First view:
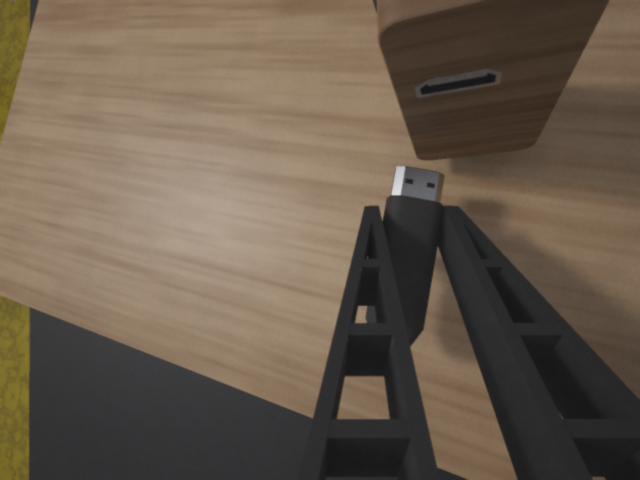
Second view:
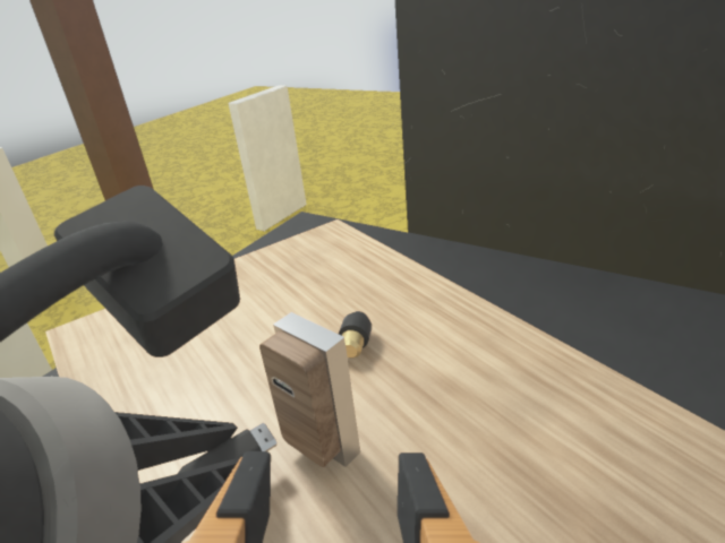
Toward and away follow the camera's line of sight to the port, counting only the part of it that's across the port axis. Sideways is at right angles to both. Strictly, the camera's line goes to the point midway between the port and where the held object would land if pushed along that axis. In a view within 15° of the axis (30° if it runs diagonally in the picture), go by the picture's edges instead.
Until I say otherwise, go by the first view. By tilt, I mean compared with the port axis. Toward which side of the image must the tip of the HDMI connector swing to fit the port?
Left
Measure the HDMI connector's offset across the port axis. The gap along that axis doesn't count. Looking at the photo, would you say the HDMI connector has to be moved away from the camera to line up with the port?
No
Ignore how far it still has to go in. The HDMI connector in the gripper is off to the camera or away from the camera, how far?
Away from the camera, 34 mm.
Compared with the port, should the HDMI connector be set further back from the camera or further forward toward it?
Further forward
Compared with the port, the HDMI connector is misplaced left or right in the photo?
Left
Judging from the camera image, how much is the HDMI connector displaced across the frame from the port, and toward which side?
9 mm toward the left
